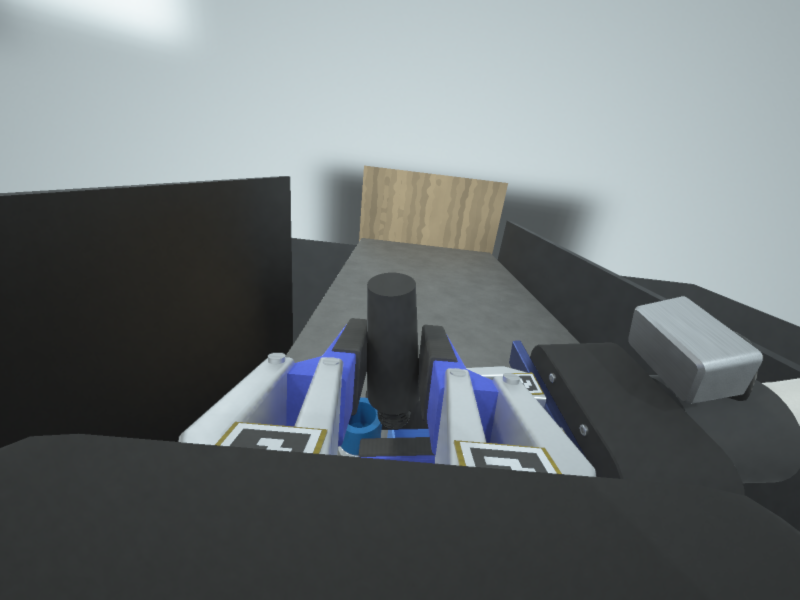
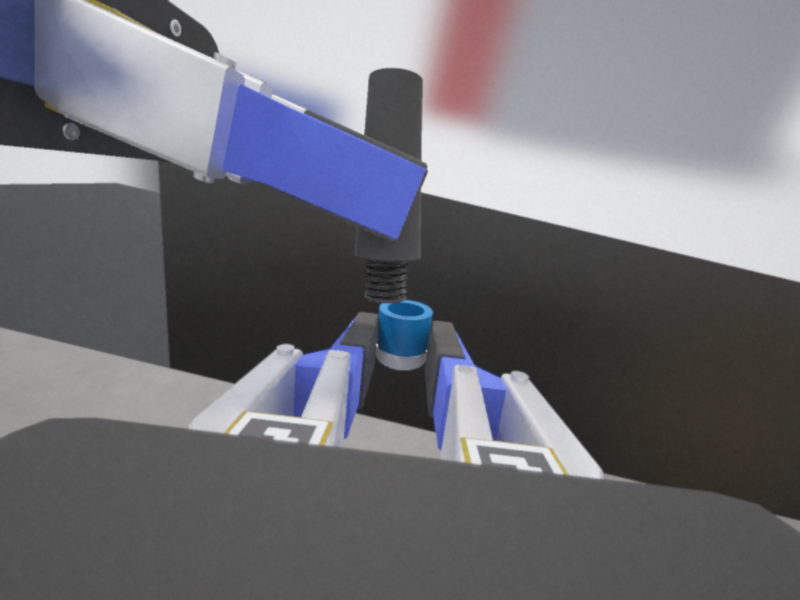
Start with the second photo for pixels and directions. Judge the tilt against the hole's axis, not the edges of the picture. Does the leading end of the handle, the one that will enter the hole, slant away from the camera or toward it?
toward
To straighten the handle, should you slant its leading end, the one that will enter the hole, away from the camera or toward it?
away
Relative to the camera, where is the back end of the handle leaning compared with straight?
Away from the camera
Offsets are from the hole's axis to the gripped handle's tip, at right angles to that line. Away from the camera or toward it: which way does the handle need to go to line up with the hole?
away
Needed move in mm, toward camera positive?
-16.5 mm
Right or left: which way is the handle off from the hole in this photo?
It's off to the left.
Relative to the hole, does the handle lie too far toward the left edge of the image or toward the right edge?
It lies too far toward the left edge.
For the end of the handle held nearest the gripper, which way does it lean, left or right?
left
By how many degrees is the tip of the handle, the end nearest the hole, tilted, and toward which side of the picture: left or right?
2° to the right
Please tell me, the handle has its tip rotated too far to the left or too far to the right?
Too far to the right.
